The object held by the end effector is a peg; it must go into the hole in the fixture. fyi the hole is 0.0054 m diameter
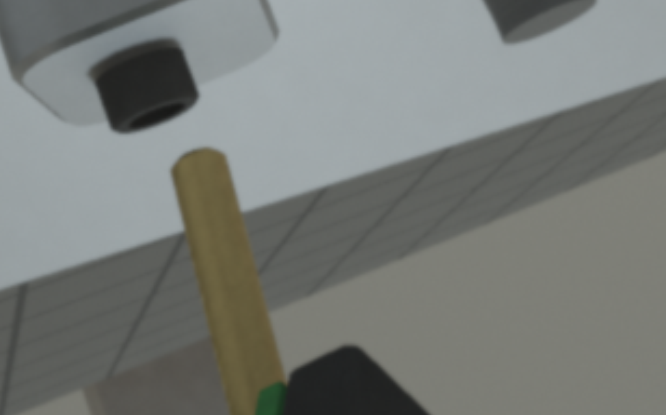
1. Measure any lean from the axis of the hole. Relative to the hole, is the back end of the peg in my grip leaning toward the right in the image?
No

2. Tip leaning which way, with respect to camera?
Away from the camera.

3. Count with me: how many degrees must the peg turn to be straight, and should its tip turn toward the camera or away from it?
12 degrees, toward the camera.

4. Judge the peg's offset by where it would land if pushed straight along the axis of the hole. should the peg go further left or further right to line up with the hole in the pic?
further left

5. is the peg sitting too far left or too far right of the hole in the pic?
too far right

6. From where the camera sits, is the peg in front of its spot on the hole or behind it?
in front

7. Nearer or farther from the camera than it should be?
nearer
